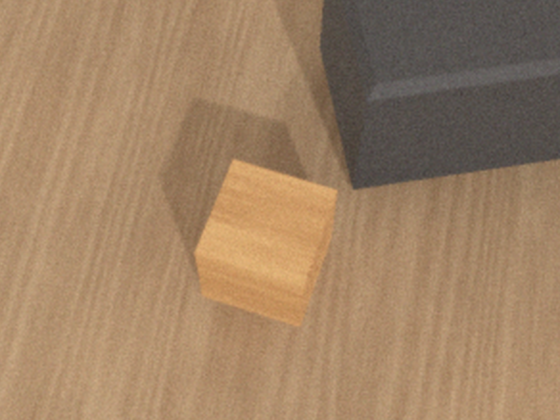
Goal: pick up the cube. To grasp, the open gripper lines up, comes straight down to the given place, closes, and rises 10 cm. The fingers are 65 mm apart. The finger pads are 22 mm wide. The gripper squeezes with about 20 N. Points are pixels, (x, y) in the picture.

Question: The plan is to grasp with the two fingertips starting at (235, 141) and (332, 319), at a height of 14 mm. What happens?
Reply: It's held firmly, and lifts cleanly.
